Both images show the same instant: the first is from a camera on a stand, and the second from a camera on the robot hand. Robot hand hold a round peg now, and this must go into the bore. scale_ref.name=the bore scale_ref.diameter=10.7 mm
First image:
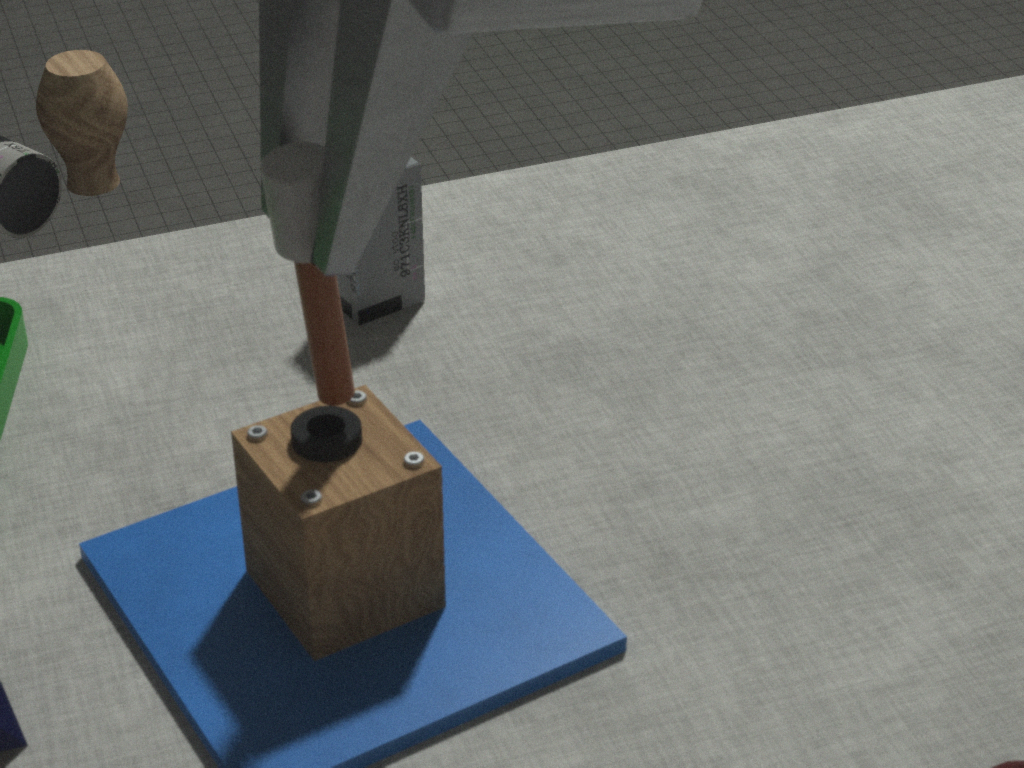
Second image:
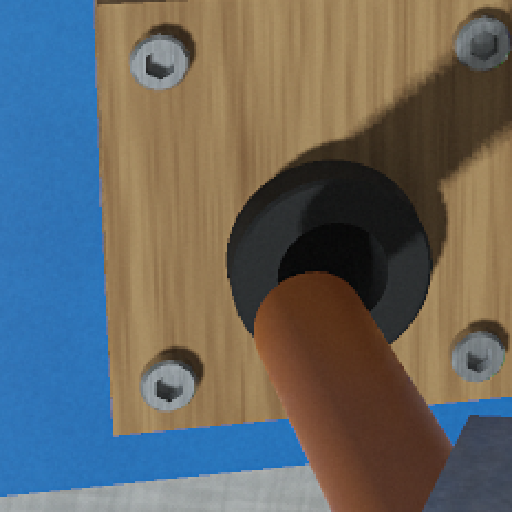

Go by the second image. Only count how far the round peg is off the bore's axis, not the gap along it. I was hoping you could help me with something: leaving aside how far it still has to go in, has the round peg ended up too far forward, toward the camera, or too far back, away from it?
forward
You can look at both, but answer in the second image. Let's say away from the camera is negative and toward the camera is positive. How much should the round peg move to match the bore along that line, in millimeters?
-1.1 mm
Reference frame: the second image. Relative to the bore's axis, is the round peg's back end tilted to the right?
yes
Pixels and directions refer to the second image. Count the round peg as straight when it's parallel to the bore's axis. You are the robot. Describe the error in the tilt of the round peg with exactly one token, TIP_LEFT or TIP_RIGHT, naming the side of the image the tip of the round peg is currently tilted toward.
TIP_LEFT
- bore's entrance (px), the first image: [325, 425]
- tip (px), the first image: [336, 394]
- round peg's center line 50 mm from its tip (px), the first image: [311, 244]
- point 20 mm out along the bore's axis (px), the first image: [321, 366]
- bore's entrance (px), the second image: [333, 275]
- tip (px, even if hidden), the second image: [307, 323]
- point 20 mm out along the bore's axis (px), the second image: [370, 380]
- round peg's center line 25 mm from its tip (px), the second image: [385, 466]
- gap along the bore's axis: 9.1 mm
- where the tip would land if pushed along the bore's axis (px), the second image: [294, 278]
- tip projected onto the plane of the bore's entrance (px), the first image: [338, 421]
